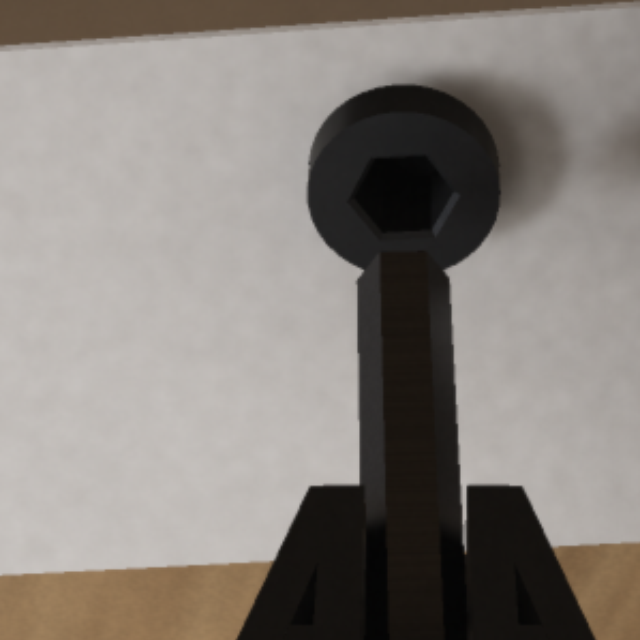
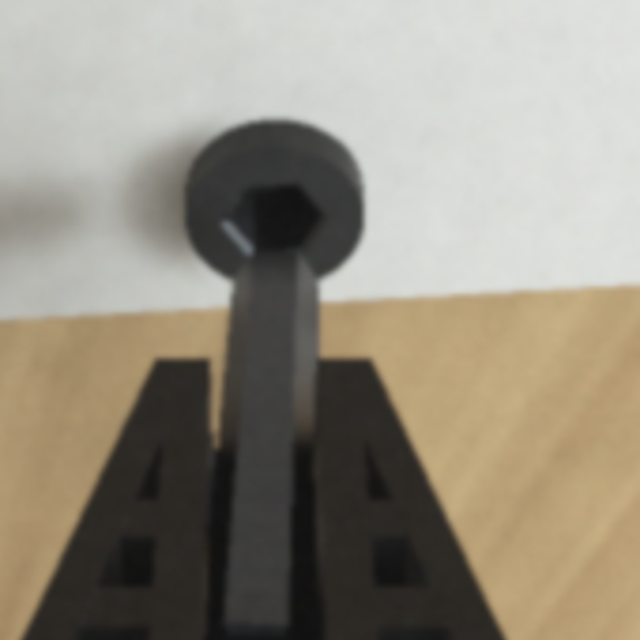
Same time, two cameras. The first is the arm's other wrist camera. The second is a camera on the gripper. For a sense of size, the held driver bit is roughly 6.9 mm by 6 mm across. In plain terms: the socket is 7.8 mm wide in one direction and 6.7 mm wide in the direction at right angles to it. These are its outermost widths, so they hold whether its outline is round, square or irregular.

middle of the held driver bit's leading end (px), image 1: [403, 274]
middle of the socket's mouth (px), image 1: [403, 198]
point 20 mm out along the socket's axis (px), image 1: [402, 363]
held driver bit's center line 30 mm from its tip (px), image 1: [415, 629]
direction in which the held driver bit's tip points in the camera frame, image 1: [-0.03, -0.86, 0.51]
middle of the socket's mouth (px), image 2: [275, 221]
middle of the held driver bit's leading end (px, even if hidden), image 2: [275, 281]
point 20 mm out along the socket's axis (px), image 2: [276, 392]
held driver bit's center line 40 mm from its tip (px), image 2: [258, 605]
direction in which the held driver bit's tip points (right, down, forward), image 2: [0.03, -0.56, 0.83]
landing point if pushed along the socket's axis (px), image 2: [275, 212]
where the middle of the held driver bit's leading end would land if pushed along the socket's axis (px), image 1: [403, 208]
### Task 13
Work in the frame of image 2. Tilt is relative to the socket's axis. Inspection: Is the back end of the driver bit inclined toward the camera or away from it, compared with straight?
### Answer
The back end is inclined 13° toward the camera.
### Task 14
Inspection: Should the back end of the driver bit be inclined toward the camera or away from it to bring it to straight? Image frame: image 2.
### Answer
The back end should be inclined 13° away from the camera.
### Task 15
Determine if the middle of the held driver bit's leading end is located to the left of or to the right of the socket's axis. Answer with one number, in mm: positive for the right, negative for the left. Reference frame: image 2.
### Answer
0.0
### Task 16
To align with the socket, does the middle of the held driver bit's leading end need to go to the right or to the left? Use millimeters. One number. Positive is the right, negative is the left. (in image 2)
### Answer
0.0
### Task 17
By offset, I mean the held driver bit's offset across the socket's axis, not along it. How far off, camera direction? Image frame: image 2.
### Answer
0.9 mm too close to the camera.
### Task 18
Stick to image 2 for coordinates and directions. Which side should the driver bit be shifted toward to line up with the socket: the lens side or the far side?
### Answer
the far side
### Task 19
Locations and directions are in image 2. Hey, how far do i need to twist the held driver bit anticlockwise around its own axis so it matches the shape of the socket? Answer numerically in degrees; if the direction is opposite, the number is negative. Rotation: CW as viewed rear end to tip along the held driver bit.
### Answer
4
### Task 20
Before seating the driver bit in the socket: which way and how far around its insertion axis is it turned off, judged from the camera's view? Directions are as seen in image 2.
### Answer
clockwise 4°
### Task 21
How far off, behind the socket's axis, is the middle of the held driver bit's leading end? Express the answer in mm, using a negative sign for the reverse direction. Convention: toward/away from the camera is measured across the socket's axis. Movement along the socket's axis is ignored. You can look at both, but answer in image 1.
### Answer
0.9
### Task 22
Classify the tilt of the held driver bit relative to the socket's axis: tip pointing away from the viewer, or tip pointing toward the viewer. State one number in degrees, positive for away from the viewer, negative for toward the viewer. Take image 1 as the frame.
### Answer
-13
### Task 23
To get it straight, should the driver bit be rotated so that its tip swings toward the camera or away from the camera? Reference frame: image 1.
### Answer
Away from the camera
